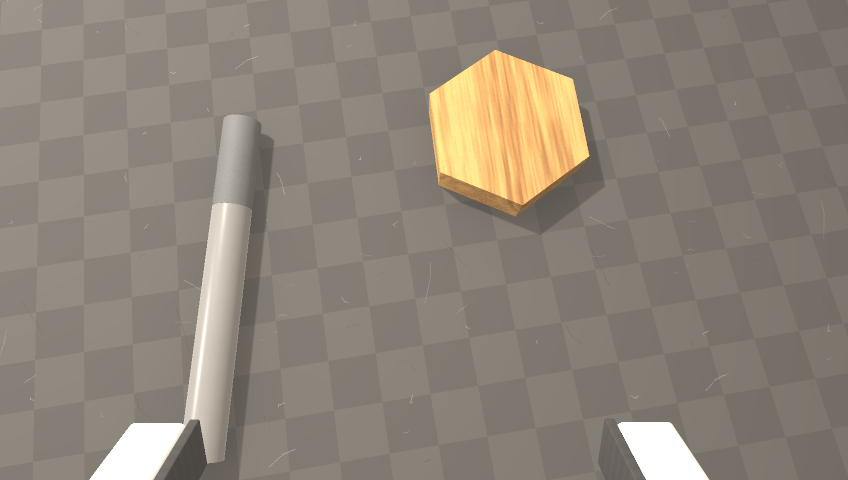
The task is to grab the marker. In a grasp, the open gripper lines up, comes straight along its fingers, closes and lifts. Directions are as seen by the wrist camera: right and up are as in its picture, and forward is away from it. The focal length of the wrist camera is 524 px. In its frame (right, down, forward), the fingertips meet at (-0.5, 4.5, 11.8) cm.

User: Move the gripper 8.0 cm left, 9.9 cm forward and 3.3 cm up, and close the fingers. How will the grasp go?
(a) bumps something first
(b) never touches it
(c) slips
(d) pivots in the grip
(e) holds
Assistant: e
